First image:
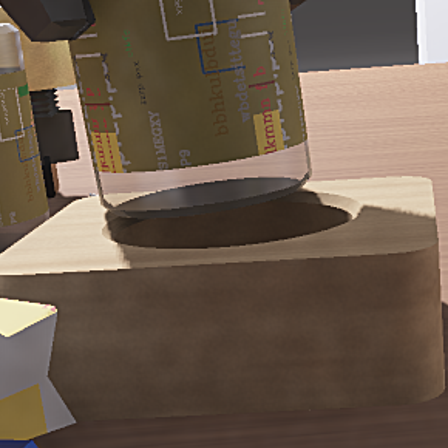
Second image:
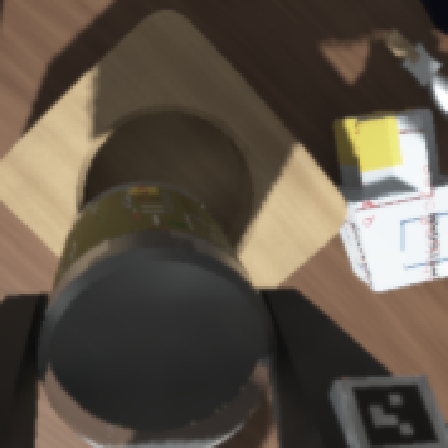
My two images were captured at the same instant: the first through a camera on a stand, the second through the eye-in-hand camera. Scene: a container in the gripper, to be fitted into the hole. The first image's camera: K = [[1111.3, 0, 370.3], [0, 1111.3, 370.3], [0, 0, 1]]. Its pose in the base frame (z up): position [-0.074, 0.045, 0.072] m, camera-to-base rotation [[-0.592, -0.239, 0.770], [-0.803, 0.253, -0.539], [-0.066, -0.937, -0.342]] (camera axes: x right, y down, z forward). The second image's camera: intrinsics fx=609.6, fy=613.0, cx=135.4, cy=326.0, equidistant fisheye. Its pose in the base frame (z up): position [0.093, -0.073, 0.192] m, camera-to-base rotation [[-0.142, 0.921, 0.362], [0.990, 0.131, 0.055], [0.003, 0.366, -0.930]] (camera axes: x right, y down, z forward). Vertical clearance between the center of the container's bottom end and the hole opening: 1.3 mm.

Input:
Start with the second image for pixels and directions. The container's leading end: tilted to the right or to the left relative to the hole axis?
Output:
Left
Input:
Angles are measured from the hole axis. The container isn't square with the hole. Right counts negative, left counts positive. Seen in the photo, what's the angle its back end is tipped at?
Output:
-2°
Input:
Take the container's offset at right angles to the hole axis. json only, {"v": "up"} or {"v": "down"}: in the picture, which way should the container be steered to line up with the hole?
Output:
{"v": "up"}
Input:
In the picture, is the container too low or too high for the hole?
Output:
It's too low in the picture.
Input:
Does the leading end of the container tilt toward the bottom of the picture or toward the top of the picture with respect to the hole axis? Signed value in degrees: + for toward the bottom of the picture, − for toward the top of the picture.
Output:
-3
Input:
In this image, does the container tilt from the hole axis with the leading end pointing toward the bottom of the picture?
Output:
No
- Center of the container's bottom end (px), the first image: [209, 196]
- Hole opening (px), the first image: [233, 216]
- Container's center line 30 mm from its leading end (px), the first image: [184, 50]
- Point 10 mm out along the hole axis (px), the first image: [227, 166]
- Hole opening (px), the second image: [169, 198]
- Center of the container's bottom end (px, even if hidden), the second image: [144, 259]
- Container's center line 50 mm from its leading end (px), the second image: [155, 337]
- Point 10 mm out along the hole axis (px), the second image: [171, 205]
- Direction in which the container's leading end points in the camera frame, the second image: [-0.03, -0.41, 0.91]
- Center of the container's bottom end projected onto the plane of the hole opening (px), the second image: [144, 258]
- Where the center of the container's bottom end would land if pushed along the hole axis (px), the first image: [209, 202]
